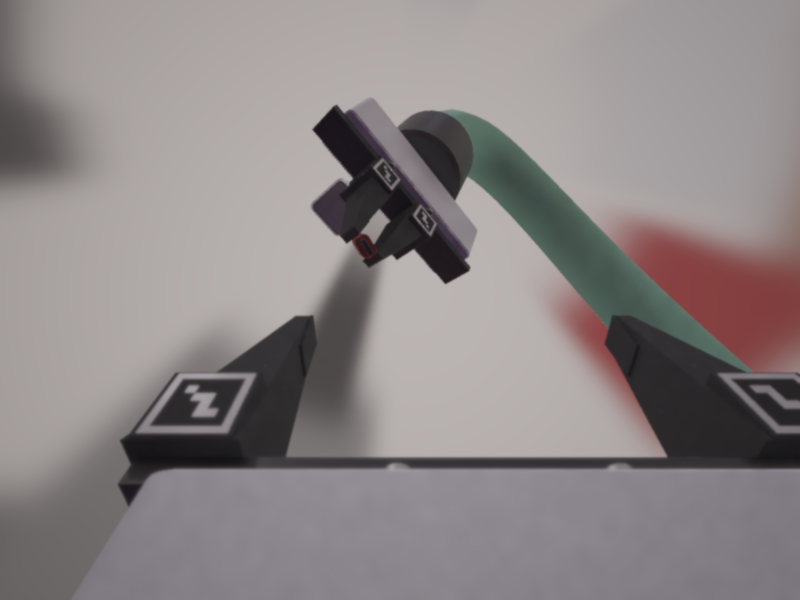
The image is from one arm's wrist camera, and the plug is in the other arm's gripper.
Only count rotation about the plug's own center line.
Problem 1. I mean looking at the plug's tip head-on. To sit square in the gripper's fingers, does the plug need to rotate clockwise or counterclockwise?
Counterclockwise

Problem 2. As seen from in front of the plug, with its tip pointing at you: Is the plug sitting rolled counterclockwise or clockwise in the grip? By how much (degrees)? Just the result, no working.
Clockwise, 10°

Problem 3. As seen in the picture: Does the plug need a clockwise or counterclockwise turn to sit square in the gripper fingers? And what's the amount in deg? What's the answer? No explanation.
Counterclockwise, 10°
